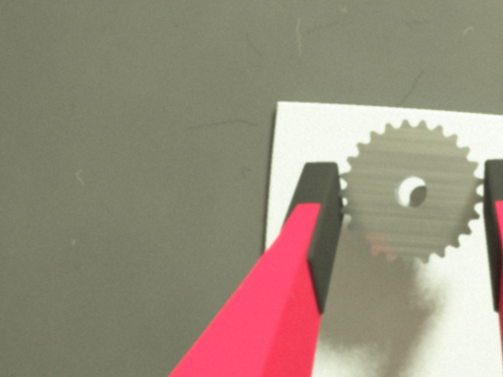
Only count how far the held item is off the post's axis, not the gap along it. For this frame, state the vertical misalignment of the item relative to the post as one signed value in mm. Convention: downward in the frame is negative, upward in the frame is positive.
+2 mm
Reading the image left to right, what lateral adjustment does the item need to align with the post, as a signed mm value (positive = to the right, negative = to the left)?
+2 mm
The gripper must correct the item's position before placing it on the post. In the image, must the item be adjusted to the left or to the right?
To the right
